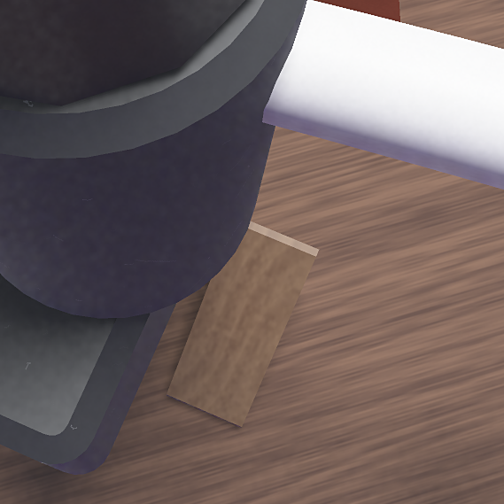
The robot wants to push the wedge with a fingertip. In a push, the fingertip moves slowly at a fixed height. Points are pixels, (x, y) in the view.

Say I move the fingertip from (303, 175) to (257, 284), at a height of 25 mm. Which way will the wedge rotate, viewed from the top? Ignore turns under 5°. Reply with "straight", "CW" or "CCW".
straight
